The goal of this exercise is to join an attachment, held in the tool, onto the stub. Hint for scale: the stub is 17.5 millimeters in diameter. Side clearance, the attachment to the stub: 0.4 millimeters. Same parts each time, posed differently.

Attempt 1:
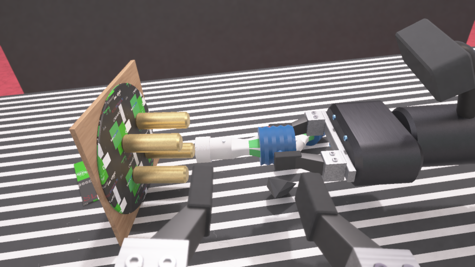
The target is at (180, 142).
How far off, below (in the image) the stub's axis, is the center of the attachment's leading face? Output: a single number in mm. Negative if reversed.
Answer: 7

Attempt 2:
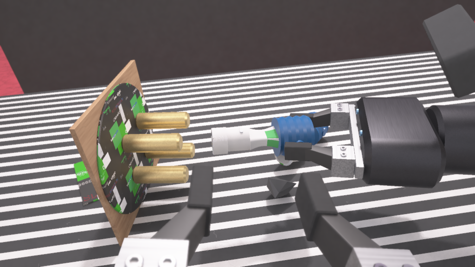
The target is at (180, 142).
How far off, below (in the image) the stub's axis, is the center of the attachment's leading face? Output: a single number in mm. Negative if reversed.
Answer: 0

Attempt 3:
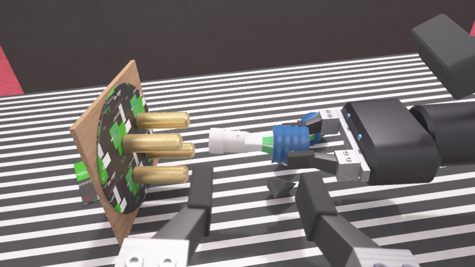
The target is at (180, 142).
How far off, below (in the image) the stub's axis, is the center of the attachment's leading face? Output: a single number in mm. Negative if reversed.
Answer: -1

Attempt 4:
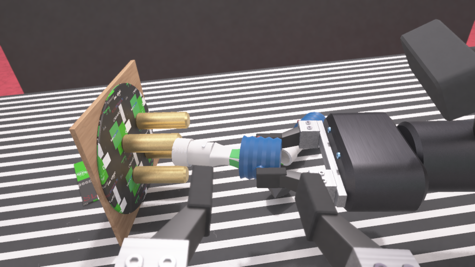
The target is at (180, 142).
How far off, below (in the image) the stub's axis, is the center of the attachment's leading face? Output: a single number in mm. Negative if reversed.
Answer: 8

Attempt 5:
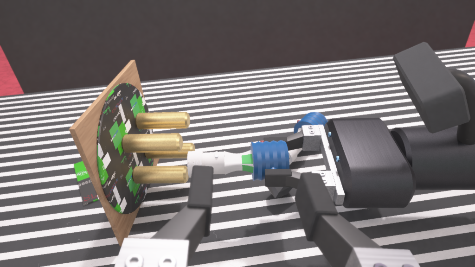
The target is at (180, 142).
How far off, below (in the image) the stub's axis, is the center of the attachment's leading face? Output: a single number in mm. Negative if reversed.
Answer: 20

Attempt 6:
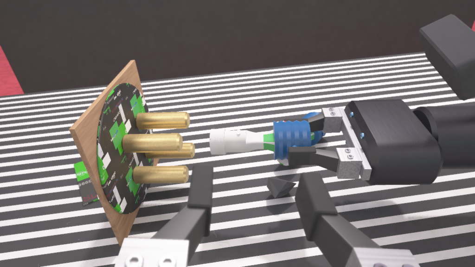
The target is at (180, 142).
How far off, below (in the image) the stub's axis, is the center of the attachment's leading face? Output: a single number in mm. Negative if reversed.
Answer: 0

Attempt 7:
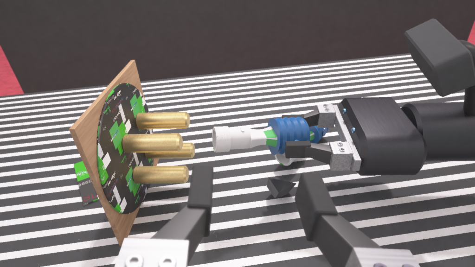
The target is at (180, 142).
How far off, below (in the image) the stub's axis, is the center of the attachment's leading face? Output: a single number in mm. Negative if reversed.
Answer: -2

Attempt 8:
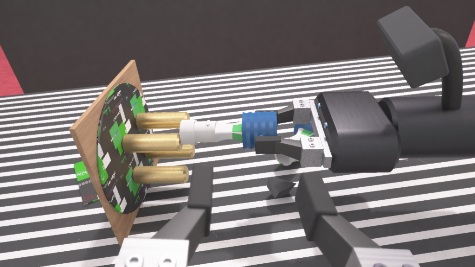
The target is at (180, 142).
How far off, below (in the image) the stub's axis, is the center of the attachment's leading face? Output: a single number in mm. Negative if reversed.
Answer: -10
